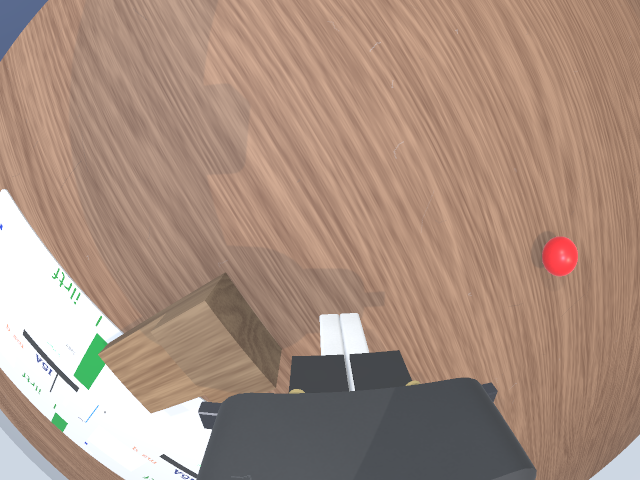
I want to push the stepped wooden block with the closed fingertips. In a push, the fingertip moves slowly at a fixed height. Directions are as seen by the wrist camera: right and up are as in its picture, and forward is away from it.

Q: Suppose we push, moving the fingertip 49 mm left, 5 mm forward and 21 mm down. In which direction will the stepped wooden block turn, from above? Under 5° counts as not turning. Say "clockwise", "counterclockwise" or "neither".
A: neither

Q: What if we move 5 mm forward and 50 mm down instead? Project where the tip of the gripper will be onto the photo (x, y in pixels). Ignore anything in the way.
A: (337, 403)

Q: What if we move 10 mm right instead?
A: (360, 321)

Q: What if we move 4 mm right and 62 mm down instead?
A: (343, 425)
